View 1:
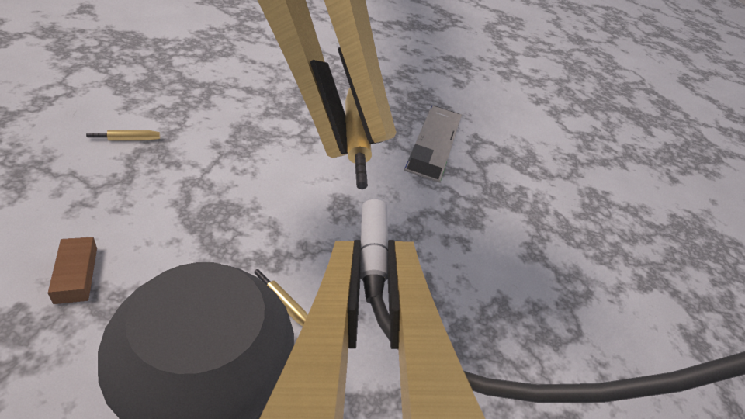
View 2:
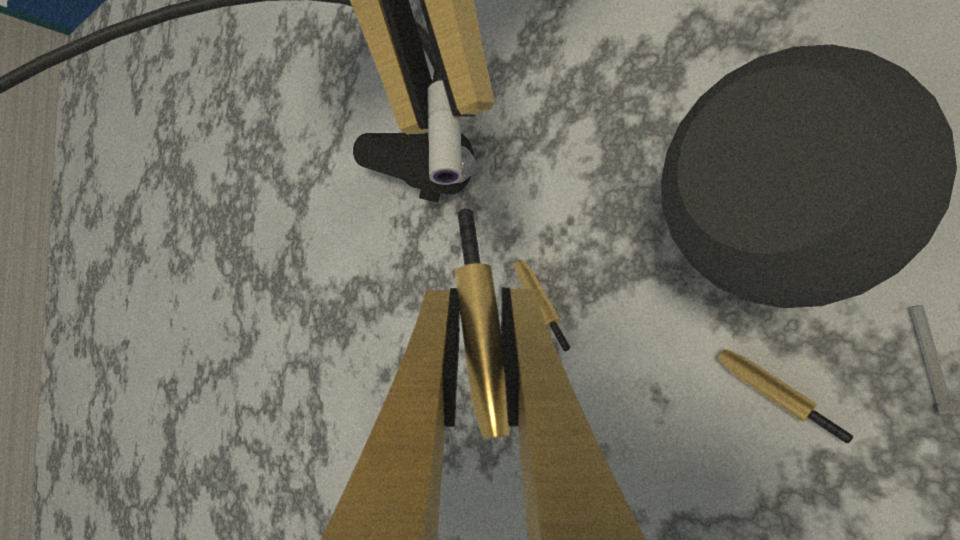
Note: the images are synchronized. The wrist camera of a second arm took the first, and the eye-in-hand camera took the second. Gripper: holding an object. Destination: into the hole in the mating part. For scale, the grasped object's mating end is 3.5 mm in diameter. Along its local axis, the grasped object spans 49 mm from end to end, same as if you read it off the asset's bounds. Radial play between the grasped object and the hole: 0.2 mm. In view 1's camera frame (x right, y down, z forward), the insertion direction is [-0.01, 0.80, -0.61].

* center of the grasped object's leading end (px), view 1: x=362, y=186
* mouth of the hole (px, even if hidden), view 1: x=374, y=207
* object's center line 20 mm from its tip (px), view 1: x=358, y=143
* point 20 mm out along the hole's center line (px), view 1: x=375, y=157
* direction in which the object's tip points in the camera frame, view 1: [0.07, 0.77, -0.64]
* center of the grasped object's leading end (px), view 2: x=465, y=210
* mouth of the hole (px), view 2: x=445, y=176
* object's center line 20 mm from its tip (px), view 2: x=476, y=296
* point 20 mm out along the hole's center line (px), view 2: x=447, y=259
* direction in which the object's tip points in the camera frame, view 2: [-0.13, -0.93, 0.33]
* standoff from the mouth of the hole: 9.0 mm
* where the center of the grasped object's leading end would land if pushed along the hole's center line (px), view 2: x=463, y=174
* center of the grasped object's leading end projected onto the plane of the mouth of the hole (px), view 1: x=361, y=210
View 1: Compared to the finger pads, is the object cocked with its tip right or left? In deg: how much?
7° right
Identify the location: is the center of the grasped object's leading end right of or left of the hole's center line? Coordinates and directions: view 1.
left
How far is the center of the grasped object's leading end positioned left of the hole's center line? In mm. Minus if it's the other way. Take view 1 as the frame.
3.8
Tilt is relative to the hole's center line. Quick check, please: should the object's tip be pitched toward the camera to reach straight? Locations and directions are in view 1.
No
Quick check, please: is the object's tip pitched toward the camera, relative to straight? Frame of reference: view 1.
Yes
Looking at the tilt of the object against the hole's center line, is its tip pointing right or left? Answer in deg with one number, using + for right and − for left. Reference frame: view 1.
5
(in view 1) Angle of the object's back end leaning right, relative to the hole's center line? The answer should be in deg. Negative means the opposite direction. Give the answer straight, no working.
-5
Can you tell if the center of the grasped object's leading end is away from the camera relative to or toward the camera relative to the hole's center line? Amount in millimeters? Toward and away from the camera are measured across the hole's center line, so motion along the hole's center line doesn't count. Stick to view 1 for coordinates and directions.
1.5 mm away
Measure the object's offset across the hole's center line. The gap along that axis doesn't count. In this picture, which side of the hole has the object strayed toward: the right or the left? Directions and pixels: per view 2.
It has strayed toward the right.
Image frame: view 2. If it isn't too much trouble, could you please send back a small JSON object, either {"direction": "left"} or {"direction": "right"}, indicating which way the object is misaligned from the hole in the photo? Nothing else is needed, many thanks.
{"direction": "right"}
